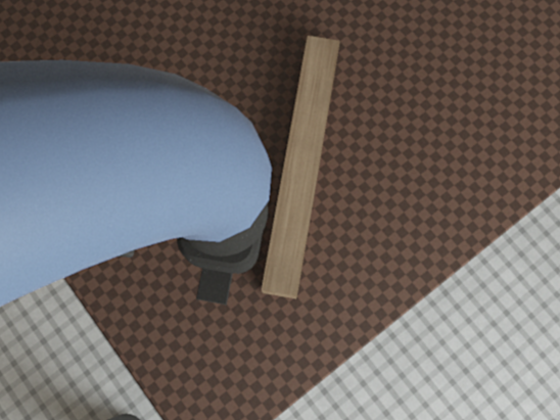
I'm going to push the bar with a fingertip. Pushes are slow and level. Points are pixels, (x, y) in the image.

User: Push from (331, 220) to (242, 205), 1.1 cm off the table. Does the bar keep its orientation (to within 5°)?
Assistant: No
